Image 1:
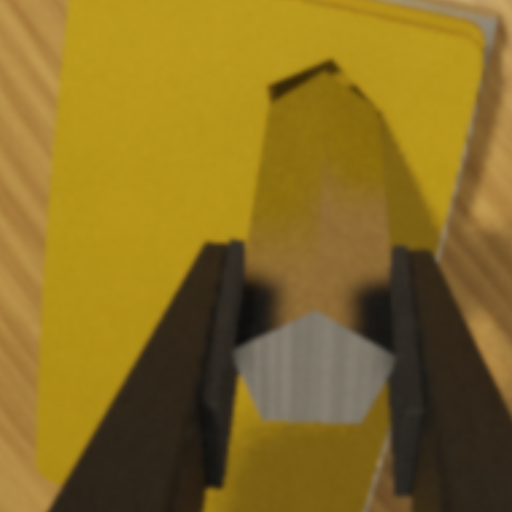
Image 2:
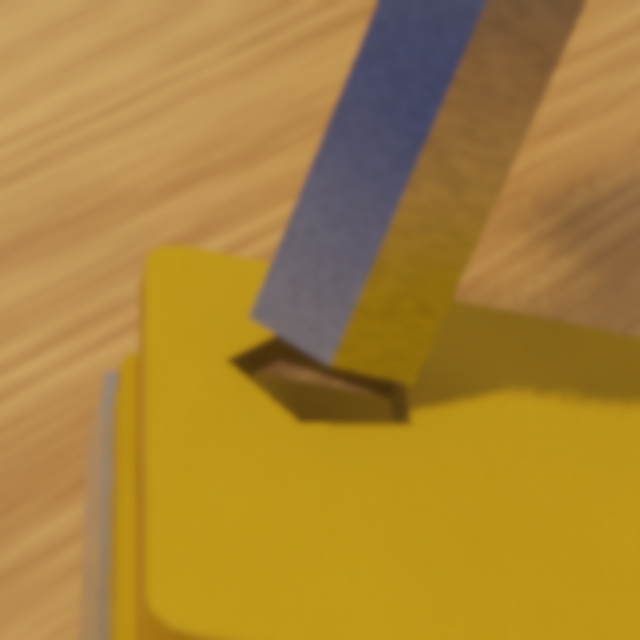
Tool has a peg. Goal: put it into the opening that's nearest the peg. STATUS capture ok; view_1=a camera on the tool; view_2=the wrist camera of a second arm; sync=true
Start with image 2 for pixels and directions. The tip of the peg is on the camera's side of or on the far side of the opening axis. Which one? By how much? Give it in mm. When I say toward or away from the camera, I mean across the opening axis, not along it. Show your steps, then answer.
Image 2: tip at [332, 344], opening at [326, 379]
Image 1: tip at [322, 122], opening at [320, 117]
Let g be the gap along the axis, d the offset away from image 2's camera, and s the offset to the right in image 2
s ≈ -0.5 mm
In image 2 it looks 3.9 mm out along the axis: 0.89 g + 0.45 d = 3.9
In image 1 it looks 1.0 mm across the axis (right is positive): 0.98 d + 0.2 s = 1.0
Solving: g = 3.8 mm, d = 1.1 mm
Answer: Far side, 1.1 mm
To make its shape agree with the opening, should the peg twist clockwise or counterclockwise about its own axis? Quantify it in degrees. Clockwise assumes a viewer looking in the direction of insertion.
Clockwise, 8°
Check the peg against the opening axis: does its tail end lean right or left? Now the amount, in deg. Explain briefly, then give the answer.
Tip at [332, 344]
30 mm back along its center line: [441, 89]
If it were straight, that would be at [409, 94]
The difference has a component of 29.7 px right
At about 9.28 px/mm, that's 29.7 / 9.28 = 3.2 mm
Its tail end leans asin(3.2 / 30) = 6° that way, so its tip points left
Answer: Right, 6°
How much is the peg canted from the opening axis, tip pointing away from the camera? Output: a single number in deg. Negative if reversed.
-14
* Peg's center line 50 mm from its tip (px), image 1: [316, 289]
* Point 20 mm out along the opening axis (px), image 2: [375, 220]
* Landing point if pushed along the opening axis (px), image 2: [323, 373]
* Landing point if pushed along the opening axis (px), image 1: [326, 117]
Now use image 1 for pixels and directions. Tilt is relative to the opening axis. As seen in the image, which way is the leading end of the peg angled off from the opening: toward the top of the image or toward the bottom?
top
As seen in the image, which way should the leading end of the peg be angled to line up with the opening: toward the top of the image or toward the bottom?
bottom
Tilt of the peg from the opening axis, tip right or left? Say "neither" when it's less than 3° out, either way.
Left
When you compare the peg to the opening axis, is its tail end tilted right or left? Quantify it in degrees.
Right, 10°
